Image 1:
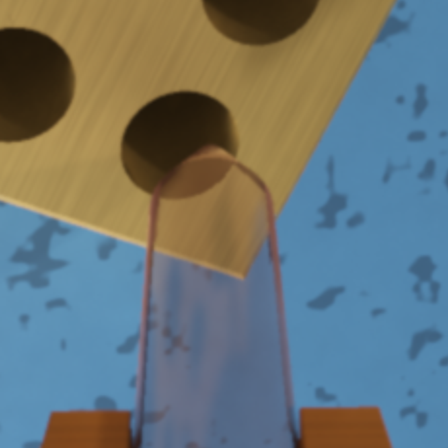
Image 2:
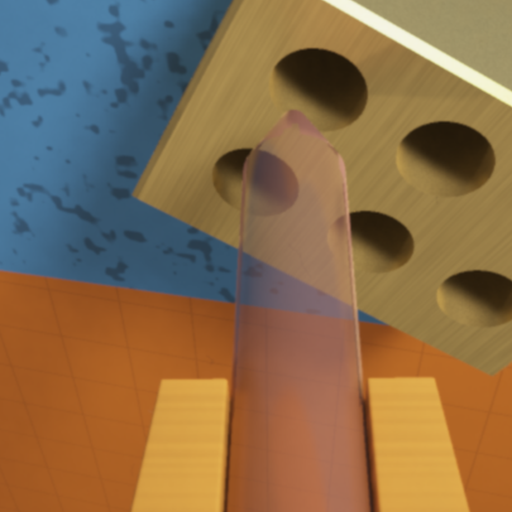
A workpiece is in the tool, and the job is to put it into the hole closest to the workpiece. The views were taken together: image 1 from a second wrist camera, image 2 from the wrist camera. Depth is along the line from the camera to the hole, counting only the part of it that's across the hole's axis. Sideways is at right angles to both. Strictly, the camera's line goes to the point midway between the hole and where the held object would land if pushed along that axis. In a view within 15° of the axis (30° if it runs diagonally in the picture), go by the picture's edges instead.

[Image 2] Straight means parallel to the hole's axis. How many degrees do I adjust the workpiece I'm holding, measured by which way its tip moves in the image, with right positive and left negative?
11.3°
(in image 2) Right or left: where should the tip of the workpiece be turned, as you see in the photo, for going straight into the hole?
right
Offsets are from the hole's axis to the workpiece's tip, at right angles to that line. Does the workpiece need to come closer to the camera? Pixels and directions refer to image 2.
Yes.
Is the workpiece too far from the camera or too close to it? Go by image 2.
Too far from the camera, by 2.6 mm.
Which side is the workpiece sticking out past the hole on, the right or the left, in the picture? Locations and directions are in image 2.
left
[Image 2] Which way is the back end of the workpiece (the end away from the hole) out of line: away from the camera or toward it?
Toward it
